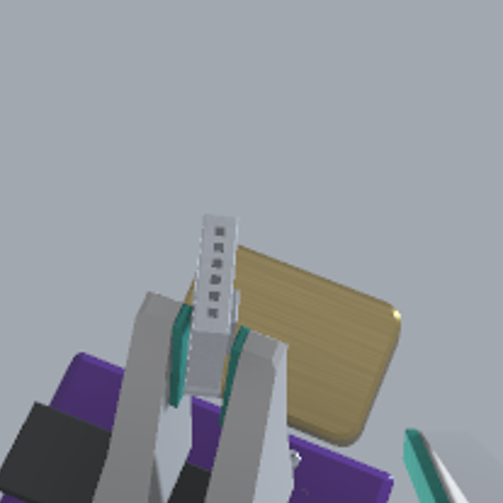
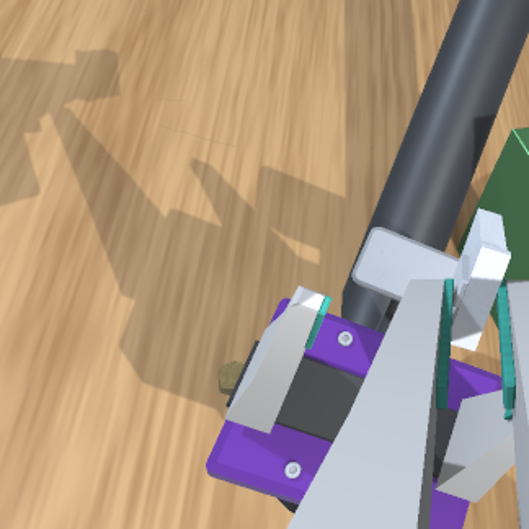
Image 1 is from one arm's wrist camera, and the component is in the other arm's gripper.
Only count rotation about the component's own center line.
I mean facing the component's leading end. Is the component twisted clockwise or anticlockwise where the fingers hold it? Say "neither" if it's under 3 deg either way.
anticlockwise
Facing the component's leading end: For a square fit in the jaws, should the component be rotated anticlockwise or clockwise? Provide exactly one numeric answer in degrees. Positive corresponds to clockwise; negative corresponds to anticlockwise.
18
